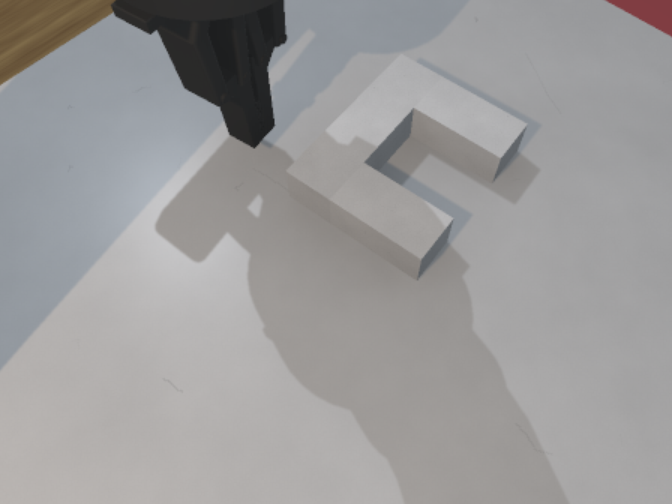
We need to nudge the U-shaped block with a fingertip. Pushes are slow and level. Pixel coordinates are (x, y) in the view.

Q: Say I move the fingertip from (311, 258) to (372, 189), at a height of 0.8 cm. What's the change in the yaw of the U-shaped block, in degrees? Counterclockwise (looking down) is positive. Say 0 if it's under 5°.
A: 0
